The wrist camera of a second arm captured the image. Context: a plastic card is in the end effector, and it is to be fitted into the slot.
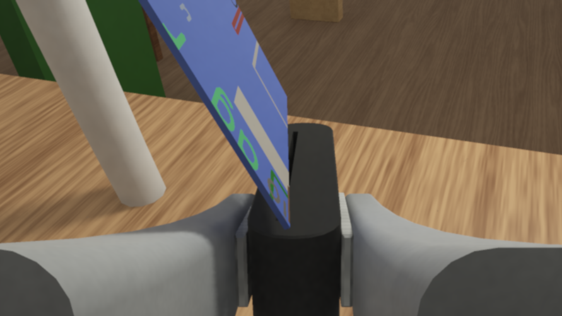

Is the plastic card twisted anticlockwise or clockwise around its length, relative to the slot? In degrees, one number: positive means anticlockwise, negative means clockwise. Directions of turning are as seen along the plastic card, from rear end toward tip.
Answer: 2
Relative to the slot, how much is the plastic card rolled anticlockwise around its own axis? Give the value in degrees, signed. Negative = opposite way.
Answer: 2
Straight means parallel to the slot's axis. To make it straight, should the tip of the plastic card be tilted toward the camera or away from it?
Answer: The tip should be tilted 9° toward the camera.
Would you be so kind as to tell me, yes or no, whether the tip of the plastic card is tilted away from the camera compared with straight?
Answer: Yes
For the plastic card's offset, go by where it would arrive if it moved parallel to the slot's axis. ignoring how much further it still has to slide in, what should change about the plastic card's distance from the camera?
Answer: make it farther
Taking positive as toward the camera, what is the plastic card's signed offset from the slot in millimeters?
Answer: +9.6 mm
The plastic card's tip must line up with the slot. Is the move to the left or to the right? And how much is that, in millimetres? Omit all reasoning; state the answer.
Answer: 0.6 mm right
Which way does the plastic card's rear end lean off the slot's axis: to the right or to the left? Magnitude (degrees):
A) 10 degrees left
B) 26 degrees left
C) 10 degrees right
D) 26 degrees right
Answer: B
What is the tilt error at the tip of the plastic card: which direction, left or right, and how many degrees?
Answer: Right, 26°
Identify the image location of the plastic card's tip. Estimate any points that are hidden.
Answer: x=286, y=147
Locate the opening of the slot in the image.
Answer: x=289, y=165
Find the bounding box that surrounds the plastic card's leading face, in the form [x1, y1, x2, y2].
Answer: [283, 99, 290, 225]
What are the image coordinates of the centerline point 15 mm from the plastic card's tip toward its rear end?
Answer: x=247, y=79
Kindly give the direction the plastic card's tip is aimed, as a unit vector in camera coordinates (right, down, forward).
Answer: [0.43, 0.77, 0.48]
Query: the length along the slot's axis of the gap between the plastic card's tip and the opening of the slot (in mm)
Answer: 7.0
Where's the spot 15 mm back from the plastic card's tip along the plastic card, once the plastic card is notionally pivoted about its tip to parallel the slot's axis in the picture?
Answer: x=284, y=67
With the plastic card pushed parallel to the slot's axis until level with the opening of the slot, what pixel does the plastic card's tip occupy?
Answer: x=287, y=181
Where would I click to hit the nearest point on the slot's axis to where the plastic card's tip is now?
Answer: x=288, y=133
